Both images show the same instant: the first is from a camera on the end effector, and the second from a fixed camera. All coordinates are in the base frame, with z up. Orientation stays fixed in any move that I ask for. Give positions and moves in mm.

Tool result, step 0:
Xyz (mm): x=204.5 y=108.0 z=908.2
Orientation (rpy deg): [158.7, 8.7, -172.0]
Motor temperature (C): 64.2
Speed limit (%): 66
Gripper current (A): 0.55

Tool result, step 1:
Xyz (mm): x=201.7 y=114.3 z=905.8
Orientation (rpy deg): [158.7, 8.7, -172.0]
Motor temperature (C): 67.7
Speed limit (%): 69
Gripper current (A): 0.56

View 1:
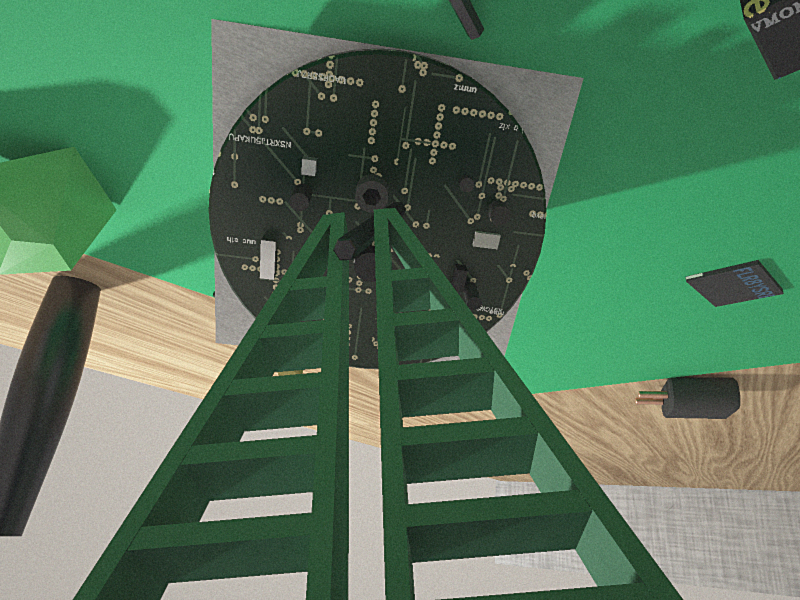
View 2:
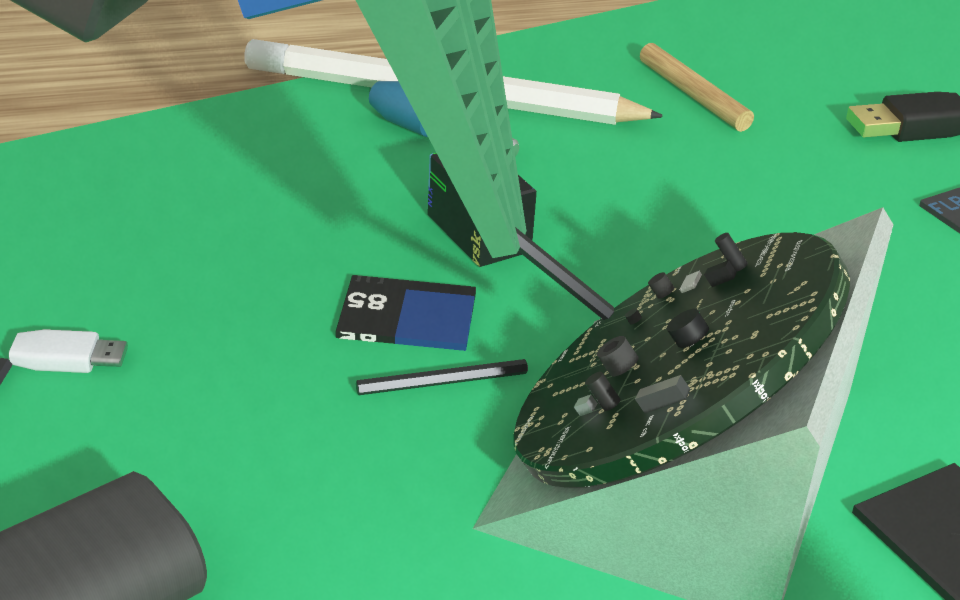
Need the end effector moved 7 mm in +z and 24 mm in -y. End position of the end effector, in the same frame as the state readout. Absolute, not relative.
x=201.7 y=90.3 z=912.8
